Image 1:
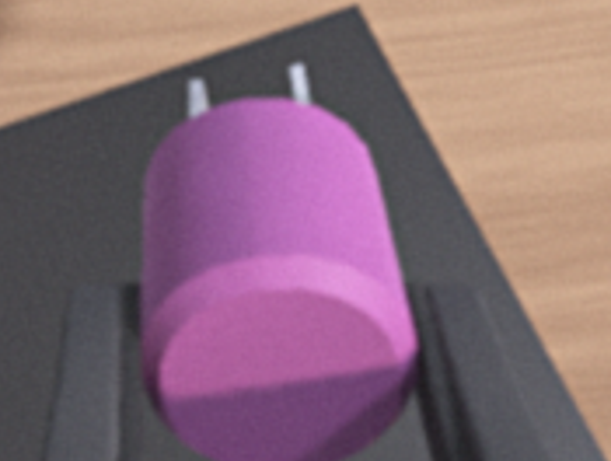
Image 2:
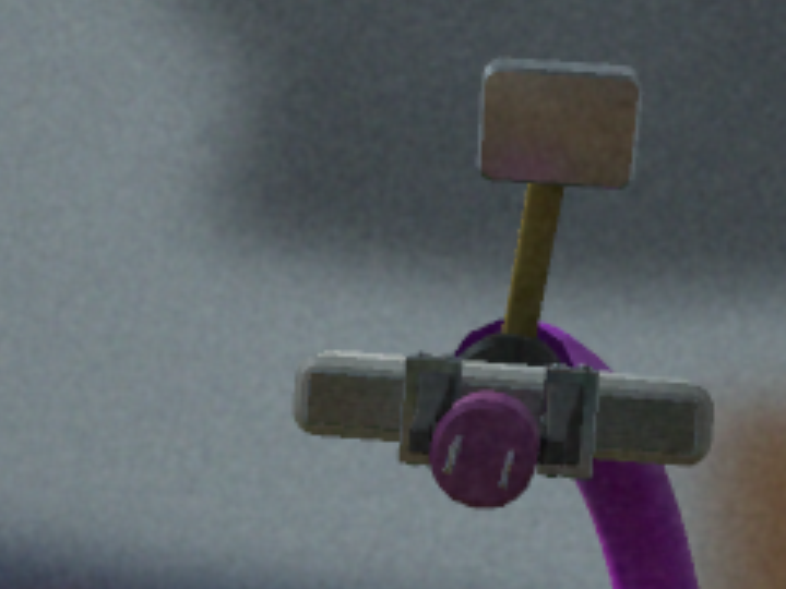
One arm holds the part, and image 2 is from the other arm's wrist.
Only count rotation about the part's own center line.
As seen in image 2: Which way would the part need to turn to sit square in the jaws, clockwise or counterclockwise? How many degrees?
10 degrees counterclockwise
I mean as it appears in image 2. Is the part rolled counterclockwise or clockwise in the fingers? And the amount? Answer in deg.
10 degrees clockwise
